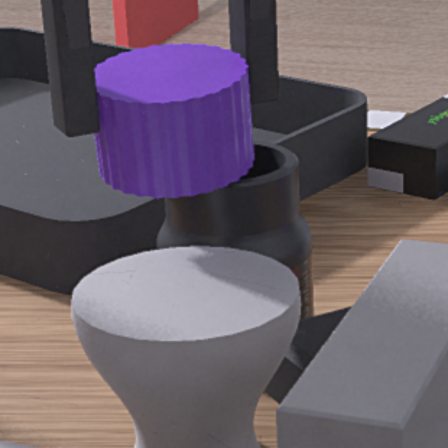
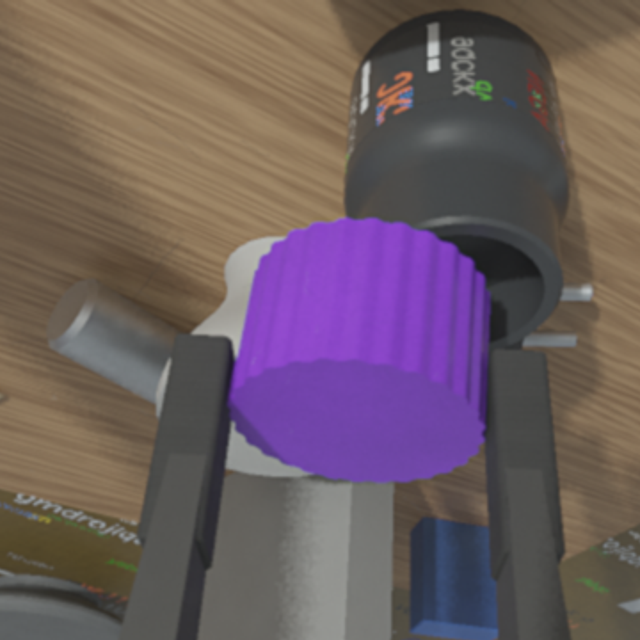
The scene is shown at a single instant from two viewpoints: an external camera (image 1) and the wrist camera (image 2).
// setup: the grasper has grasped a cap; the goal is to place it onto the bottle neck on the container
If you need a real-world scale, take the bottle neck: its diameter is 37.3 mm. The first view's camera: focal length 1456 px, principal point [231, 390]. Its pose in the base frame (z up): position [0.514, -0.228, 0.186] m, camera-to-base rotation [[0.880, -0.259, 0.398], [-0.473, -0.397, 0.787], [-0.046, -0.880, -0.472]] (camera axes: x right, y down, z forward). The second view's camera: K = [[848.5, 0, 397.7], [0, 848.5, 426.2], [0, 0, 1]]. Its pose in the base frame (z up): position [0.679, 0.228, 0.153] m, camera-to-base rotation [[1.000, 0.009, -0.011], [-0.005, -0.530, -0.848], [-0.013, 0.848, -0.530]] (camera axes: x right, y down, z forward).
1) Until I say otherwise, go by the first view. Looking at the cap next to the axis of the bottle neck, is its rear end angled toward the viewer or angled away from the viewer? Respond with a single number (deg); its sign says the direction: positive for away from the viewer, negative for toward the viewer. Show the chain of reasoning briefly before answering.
If it were straight, the cap would be seen about 71° from end-on
It's seen about 66° from end-on
Its rear end leans 71 - 66 = 5° toward the viewer, so its leading end points away from the viewer
=> -5

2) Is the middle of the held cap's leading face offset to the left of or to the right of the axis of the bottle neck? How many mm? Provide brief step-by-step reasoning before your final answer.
Leading end at [176, 163], bottle neck at [230, 161]
Gap along the axis ≈ 2.1 mm
Pushed straight on, it lands at [177, 171]
Its miss has a component of 53.6 px to the left
Scale that way ≈ 3.68 px/mm
Offset = 53.6 / 3.68 = 14.6 mm
=> 14.6 mm left

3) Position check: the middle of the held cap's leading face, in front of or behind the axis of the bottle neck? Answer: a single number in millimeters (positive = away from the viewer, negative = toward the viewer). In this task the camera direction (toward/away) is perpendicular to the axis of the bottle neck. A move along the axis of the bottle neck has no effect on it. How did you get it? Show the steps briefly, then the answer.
The first view: leading end at [176, 163], bottle neck at [230, 161]
The second view: leading end at [371, 299], bottle neck at [458, 295]
Let g be the gap along the axis, d the offset away from the first view's camera, and s the offset to the right in the first view
s ≈ -14.6 mm
In the first view it looks 0.0 mm out along the axis: 0.94 g + 0.33 d + 0.01 s = 0.0
In the second view it looks 0.0 mm out along the axis: 0.76 g - 0.56 d + 0.33 s = 0.0
Solving: g = 2.2 mm, d = -5.7 mm
=> -5.7

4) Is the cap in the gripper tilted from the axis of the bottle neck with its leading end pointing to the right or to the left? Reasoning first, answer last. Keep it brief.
Leading end at [176, 163]
20 mm back along its center line: [169, 93]
If it were straight, that would be at [172, 91]
The difference has a component of 2.5 px to the left
At about 3.81 px/mm, that's 2.5 / 3.81 = 0.7 mm
Its rear end leans asin(0.7 / 20) = 2° that way, so its leading end points to the right
=> right

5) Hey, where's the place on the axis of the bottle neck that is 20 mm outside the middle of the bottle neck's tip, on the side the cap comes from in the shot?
[226, 89]

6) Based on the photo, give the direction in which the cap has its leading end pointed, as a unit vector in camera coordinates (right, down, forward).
[0.08, 0.83, 0.55]

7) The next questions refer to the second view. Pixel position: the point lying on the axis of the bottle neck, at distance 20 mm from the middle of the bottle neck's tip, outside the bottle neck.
[461, 387]

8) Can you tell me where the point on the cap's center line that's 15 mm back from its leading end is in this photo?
[362, 371]

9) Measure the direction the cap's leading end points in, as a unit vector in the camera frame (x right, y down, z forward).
[0.08, -0.88, 0.47]

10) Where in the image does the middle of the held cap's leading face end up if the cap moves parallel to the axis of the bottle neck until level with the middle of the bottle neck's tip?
[371, 290]

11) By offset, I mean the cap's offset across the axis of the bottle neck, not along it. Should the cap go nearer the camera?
No
